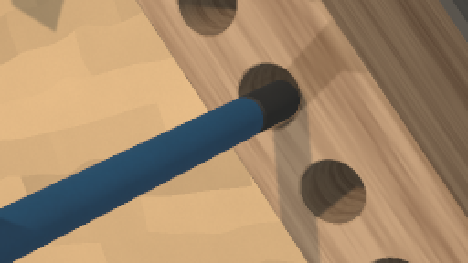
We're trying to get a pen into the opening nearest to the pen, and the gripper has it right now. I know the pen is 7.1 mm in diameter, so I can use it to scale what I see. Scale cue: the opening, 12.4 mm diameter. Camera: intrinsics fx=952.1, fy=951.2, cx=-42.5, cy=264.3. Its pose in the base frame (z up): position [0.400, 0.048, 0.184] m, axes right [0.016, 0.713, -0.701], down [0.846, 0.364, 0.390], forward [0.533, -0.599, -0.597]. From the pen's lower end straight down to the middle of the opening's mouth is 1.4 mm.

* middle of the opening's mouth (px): [268, 97]
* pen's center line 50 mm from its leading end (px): [117, 180]
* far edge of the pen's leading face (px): [272, 104]
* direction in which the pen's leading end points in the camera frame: [0.70, -0.35, 0.62]
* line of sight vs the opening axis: 33°
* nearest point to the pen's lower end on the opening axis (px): [264, 99]
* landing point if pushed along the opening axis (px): [287, 96]

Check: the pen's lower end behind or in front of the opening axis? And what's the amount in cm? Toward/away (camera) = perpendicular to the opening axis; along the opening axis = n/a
in front, 0.4 cm

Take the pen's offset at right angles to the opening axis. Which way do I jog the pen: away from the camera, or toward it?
away

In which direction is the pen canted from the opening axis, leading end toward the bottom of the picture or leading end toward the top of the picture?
down

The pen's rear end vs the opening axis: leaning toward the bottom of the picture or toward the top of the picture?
up

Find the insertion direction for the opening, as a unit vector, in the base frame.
[0.00, 0.00, -1.00]

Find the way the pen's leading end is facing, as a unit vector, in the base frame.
[0.05, 0.00, -1.00]

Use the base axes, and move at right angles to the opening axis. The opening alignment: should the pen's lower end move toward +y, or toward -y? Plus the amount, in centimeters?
-y, 0.4 cm

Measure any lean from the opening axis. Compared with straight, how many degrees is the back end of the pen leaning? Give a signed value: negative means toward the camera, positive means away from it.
-2°
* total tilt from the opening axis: 3°
